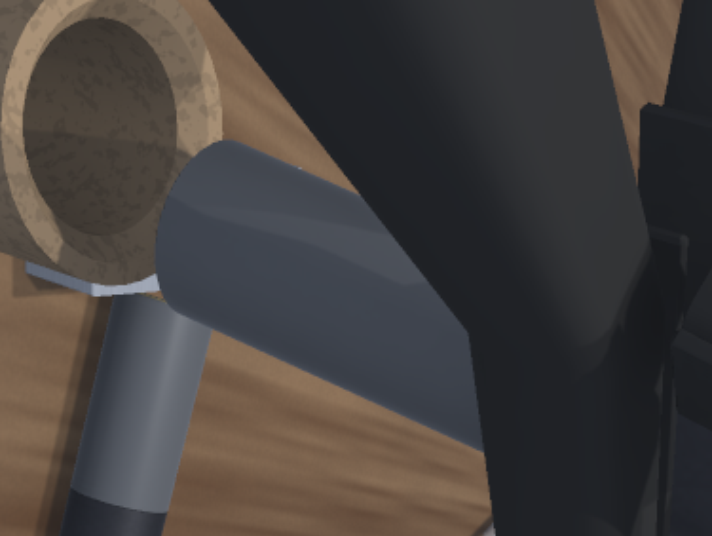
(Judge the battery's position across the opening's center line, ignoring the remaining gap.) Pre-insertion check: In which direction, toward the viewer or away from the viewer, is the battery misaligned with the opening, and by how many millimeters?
Away from the viewer, 4.4 mm
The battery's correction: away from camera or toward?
Toward the camera.
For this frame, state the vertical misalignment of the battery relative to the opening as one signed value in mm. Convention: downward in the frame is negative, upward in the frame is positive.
-4.8 mm
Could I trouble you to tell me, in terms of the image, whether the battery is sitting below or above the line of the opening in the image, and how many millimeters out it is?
Below, 4.8 mm
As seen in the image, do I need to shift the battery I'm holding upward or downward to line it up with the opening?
upward
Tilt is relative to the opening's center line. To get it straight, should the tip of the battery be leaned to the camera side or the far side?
Lean it 8° to the far side.
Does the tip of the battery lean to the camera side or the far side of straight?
It leans to the camera side, by 8°.
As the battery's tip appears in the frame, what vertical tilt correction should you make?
Tip tilted down
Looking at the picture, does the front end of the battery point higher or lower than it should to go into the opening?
higher
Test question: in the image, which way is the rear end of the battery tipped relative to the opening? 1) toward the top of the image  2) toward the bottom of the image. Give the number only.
2
